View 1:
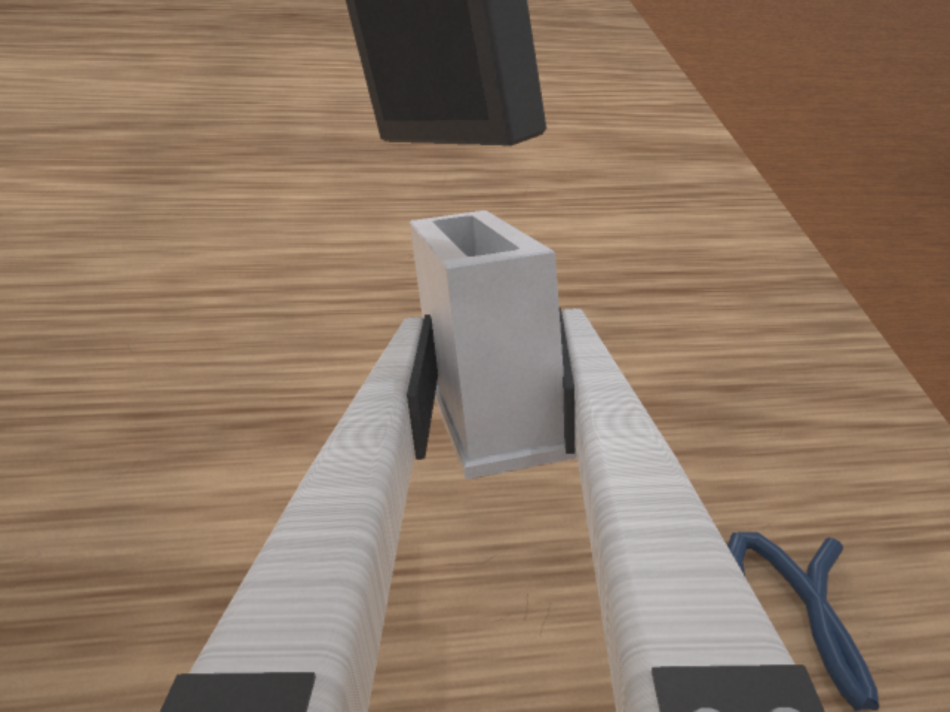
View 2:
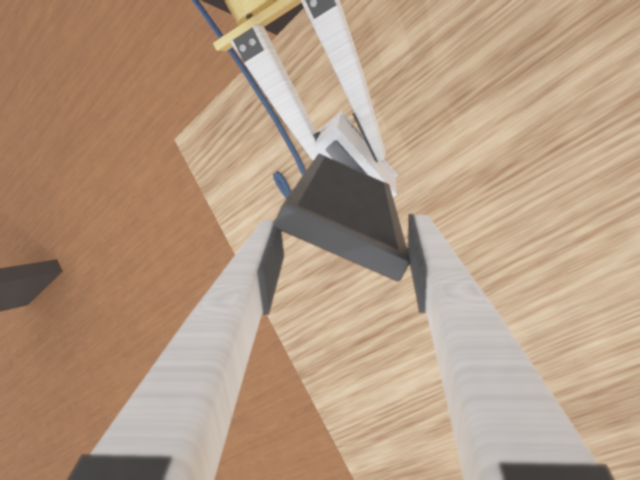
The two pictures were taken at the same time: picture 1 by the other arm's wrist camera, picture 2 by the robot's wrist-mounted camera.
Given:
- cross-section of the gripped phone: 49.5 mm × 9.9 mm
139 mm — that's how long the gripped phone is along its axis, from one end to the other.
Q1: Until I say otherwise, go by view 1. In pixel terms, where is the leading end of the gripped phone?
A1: [455, 138]
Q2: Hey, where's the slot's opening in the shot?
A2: [470, 233]
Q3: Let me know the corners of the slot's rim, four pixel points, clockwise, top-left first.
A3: [431, 220], [471, 215], [521, 249], [467, 257]
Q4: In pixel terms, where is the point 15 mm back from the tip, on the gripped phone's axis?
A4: [439, 63]
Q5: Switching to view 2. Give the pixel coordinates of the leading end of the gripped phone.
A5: [351, 175]
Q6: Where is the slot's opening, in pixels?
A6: [355, 171]
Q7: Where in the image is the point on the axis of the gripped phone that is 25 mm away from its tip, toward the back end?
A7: [350, 182]
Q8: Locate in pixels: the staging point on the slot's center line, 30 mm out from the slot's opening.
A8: [353, 186]
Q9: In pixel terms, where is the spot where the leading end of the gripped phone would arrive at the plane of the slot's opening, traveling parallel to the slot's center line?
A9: [352, 165]
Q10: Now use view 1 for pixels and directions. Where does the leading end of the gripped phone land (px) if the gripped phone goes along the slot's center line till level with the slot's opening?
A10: [466, 237]
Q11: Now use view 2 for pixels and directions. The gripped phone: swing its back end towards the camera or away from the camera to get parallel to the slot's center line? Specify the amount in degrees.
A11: 8 degrees away
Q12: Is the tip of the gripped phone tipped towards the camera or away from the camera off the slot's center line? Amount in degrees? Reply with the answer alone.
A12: 8 degrees away
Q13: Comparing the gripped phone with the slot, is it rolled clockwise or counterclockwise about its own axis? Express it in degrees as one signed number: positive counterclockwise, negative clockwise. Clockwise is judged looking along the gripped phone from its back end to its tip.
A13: 24
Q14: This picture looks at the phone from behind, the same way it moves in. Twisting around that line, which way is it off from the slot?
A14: Counterclockwise.
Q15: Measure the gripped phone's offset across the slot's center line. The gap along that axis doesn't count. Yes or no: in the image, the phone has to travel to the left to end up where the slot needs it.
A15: No
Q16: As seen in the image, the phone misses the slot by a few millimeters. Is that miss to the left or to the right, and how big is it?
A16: To the left, 2.2 mm
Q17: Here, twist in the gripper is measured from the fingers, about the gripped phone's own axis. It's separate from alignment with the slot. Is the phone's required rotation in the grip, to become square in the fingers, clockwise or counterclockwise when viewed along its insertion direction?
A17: Counterclockwise
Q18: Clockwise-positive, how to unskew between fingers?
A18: -26°
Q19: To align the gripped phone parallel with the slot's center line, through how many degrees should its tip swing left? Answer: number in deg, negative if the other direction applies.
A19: 0
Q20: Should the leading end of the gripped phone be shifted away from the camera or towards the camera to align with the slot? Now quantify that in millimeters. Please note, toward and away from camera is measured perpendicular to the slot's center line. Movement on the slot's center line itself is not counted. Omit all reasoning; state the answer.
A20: 4.1 mm away
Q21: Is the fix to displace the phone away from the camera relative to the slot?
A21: Yes
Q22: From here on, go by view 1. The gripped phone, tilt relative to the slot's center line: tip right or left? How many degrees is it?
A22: 6 degrees right
